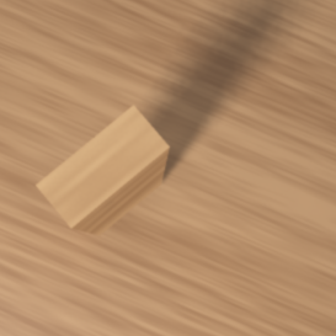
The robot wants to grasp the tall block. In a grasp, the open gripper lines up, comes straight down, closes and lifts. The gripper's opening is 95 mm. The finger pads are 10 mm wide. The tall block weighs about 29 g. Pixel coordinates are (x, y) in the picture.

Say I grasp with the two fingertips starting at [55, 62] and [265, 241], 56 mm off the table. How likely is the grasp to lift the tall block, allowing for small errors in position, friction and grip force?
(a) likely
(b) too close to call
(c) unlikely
b
